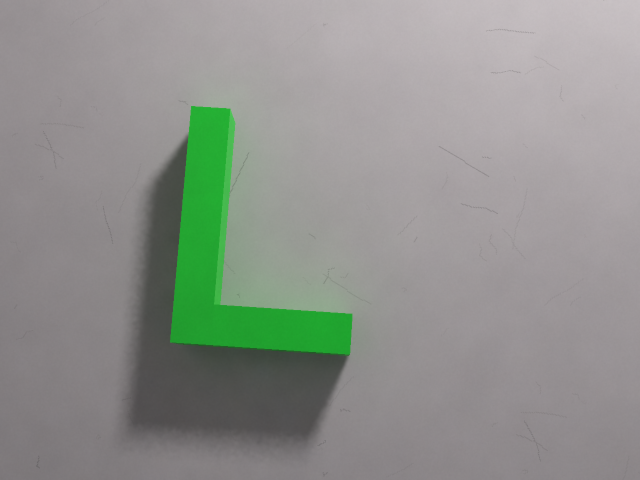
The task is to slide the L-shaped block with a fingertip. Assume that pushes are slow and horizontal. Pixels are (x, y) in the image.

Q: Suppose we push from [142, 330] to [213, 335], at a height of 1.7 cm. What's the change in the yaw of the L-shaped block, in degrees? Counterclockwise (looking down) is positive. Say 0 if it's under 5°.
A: 23
